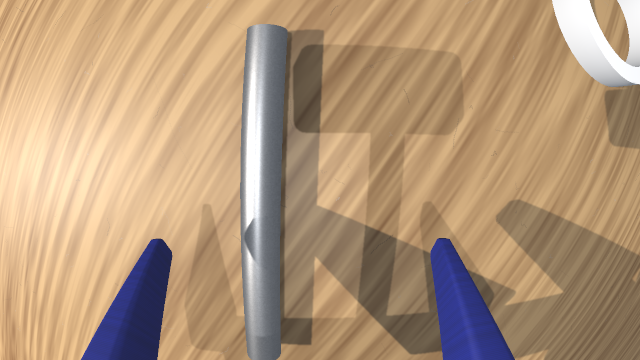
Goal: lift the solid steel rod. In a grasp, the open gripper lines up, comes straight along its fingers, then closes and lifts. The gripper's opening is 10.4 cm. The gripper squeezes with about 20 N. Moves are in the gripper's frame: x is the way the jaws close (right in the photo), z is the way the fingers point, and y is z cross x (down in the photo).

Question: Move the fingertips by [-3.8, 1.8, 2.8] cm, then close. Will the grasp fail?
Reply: No.
